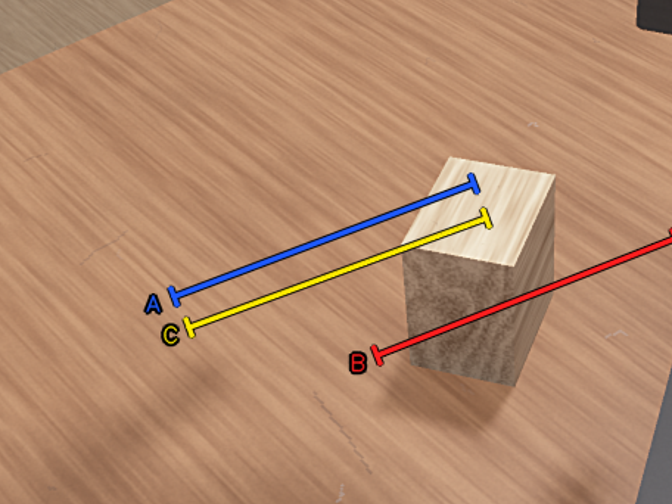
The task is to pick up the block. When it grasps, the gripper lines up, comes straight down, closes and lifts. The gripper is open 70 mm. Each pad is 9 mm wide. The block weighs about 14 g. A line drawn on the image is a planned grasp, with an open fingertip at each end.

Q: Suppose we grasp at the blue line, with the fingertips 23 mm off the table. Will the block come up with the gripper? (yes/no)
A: no
